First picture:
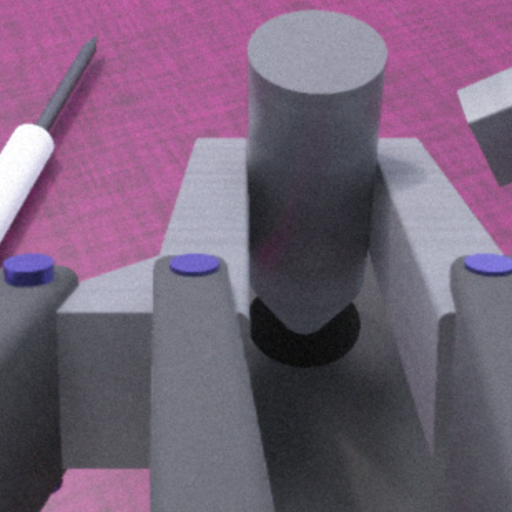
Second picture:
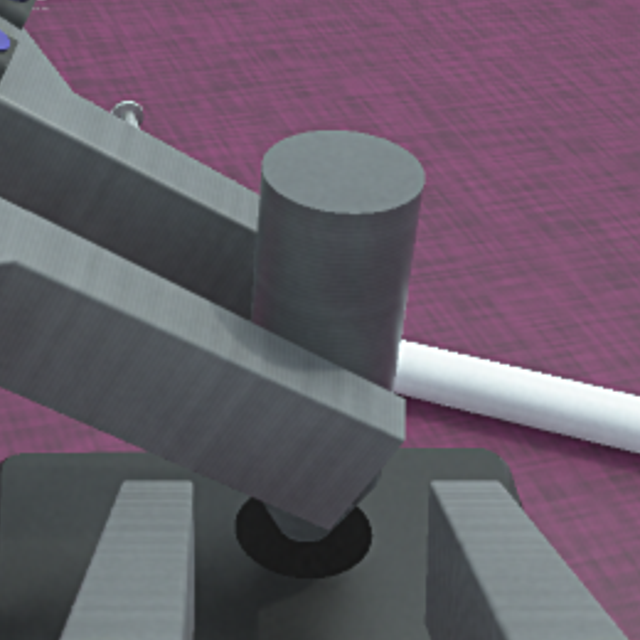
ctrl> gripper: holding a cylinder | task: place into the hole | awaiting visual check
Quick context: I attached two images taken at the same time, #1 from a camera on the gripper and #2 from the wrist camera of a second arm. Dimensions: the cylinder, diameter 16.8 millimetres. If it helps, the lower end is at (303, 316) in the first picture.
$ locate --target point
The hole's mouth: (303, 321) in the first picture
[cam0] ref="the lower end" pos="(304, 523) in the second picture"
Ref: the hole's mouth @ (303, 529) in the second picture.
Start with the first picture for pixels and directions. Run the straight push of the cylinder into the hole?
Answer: Yes. It's lined up and straight, so guide it straight in.
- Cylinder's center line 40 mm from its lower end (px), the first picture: (314, 110)
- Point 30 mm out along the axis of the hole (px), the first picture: (311, 174)
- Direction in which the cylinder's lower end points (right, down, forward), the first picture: [0.00, 0.78, 0.63]
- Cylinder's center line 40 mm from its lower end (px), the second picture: (334, 248)
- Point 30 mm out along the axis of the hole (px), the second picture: (326, 333)
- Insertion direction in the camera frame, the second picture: [-0.05, 0.77, 0.63]
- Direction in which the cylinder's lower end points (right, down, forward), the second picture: [-0.05, 0.77, 0.63]
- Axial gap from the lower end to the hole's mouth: 1.0 mm
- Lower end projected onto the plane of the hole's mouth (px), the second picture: (303, 529)
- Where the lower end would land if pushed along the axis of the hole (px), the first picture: (303, 321)
